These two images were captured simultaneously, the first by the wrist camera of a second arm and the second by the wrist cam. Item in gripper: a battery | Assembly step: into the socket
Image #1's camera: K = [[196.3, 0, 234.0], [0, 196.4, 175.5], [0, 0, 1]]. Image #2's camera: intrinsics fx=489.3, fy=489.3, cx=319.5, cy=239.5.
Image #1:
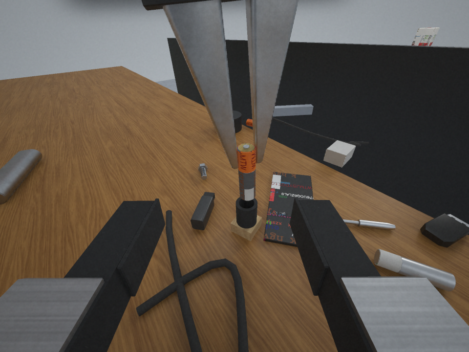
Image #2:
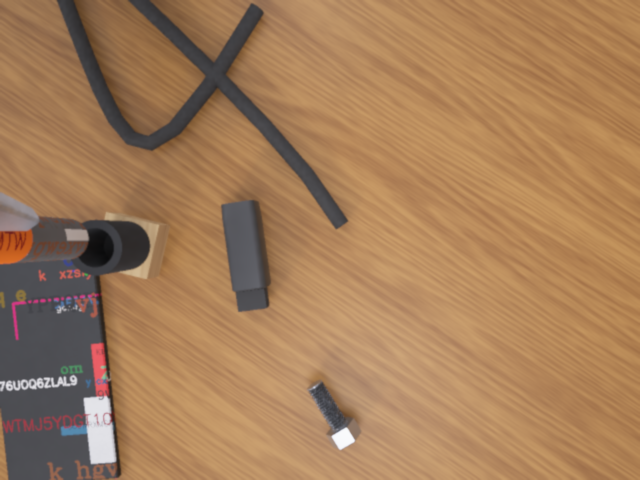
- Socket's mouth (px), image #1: [246, 202]
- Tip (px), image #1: [247, 195]
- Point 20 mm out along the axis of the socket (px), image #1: [246, 187]
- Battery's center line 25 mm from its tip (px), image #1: [247, 173]
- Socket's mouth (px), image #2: [94, 247]
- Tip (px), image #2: [69, 239]
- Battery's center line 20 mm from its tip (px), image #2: [33, 238]
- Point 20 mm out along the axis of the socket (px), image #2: [63, 249]
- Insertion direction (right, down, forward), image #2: [0.07, -0.02, 1.00]
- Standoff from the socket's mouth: 13.5 mm
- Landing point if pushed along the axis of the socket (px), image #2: [89, 238]
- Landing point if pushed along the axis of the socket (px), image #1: [247, 205]

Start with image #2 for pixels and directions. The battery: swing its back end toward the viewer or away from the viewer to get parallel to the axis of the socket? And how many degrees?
1° away

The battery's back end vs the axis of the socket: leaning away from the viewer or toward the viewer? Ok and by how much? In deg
1° toward

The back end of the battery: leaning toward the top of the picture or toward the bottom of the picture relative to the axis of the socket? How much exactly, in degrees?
1° up

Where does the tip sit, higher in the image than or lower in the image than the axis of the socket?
Higher

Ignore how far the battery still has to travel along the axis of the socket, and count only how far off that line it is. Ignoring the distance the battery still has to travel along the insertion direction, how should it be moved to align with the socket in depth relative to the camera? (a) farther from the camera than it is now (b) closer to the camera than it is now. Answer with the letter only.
b

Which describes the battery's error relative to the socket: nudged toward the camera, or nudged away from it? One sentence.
It's nudged away from the camera.

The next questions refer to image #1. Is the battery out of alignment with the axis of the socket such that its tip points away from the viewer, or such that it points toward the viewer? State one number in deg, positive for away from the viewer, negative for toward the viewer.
1

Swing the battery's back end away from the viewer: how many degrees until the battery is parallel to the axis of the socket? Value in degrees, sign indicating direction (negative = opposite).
1
